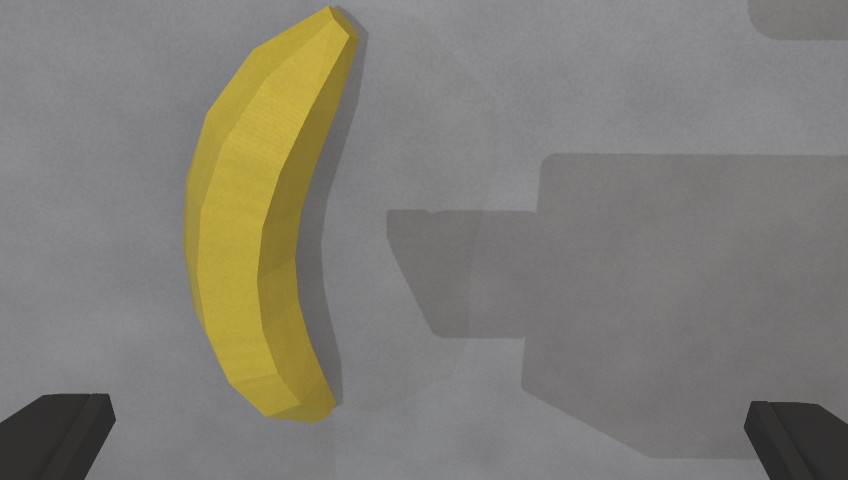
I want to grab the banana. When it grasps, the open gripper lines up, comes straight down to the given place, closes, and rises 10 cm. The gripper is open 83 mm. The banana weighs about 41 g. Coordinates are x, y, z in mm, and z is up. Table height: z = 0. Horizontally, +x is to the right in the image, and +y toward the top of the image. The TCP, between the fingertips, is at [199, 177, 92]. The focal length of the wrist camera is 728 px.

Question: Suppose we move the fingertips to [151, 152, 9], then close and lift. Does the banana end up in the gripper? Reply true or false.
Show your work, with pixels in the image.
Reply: Open fingertips: [70, 246] and [403, 249]
Their height above the table: 9 mm
Way in: clear.
The fingers overlap it by 15 mm from their tips.
Width at the pads: 27 mm
Once gripped, the pads press on it about 5° from head-on.
Weight: about 41 g
Center of mass: [260, 252], 5 mm horizontally from the middle of where it's gripped
The pads can hold that.
Answer: true

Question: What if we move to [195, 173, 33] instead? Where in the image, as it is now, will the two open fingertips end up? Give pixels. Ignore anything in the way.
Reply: [206, 219] and [610, 223]
